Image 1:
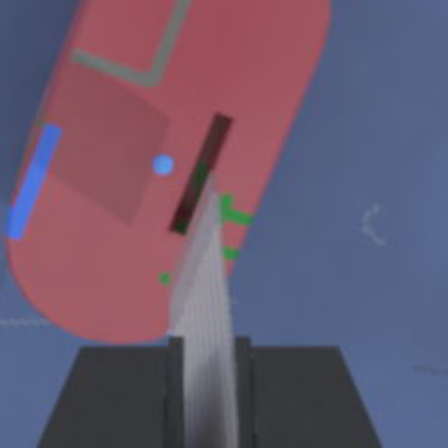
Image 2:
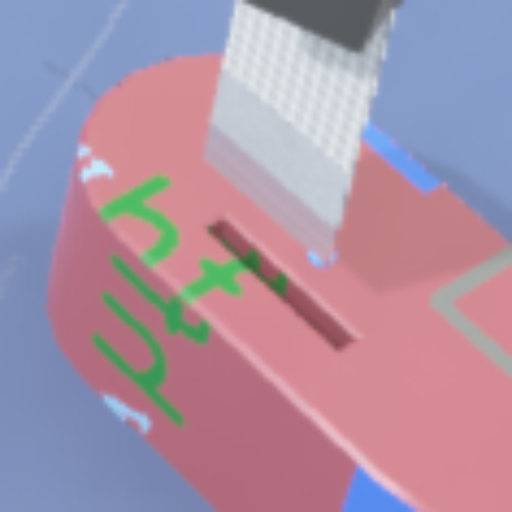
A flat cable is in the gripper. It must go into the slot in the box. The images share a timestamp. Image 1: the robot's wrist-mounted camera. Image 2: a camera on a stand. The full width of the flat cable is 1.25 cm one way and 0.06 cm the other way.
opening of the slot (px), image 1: [200, 176]
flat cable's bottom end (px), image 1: [192, 226]
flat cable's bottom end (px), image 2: [266, 209]
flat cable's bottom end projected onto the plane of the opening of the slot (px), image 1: [192, 200]
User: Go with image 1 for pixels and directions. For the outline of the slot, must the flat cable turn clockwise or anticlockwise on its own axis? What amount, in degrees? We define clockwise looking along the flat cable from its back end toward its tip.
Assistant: 1° clockwise
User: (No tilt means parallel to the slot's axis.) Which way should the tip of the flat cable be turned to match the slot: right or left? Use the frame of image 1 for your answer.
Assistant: Right
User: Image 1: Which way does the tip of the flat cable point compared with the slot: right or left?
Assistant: Left
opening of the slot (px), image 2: [280, 280]
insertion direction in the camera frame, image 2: [-0.07, 0.67, 0.74]
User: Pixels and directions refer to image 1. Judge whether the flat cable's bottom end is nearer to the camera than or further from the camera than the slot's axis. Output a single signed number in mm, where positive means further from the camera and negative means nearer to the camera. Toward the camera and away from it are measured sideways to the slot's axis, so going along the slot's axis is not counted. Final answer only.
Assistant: 2.7
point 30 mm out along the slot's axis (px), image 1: [199, 347]
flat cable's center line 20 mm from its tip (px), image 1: [200, 347]
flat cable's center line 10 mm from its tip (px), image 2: [287, 117]
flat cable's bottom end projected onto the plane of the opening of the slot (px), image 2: [252, 257]
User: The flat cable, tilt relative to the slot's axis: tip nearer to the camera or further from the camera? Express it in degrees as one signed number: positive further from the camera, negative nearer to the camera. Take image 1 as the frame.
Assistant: -1
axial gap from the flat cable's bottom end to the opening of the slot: 5.3 mm
